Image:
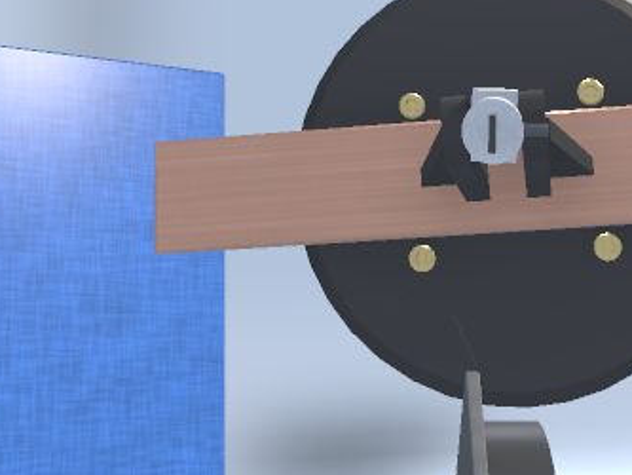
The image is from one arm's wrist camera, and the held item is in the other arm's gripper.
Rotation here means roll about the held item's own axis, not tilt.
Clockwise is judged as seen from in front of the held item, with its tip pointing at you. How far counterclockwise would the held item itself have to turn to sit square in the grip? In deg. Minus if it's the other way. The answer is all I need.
6.3
